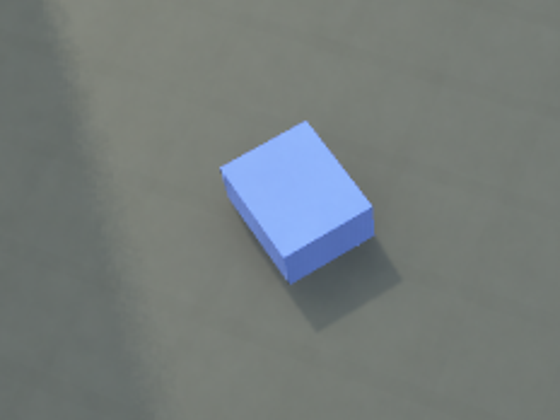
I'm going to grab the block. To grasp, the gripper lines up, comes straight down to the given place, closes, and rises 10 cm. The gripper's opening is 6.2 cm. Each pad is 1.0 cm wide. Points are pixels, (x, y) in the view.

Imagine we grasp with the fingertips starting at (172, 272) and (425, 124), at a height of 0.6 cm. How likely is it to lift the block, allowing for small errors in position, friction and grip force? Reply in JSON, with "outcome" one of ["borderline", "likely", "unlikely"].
{"outcome": "likely"}
